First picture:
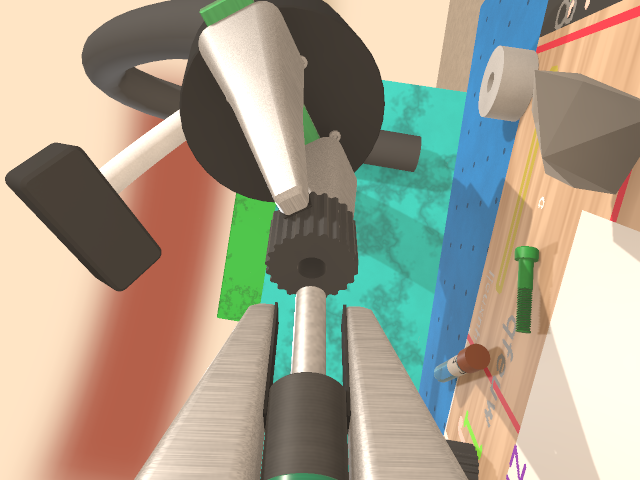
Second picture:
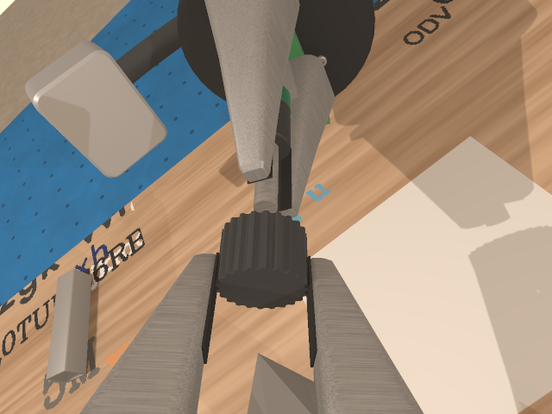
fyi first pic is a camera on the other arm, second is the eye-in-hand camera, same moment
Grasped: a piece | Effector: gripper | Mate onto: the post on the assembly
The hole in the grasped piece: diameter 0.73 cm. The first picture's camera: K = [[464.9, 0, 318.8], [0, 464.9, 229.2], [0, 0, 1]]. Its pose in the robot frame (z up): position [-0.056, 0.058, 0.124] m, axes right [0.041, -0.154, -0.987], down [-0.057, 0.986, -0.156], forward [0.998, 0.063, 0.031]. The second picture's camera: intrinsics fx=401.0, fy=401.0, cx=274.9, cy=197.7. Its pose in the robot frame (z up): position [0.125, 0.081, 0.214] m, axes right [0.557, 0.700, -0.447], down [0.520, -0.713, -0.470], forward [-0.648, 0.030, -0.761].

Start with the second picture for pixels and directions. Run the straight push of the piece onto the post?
Yes. It's lined up and straight, so push it straight on.
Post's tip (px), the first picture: (310, 296)
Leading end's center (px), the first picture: (311, 268)
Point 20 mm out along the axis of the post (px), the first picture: (312, 239)
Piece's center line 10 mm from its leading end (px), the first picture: (312, 241)
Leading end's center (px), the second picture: (264, 235)
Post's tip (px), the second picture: (265, 208)
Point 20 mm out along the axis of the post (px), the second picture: (262, 270)
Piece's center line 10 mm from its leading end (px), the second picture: (262, 268)
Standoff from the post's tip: 9 mm
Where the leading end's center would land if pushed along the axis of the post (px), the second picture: (265, 208)
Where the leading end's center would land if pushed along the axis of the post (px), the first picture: (310, 296)
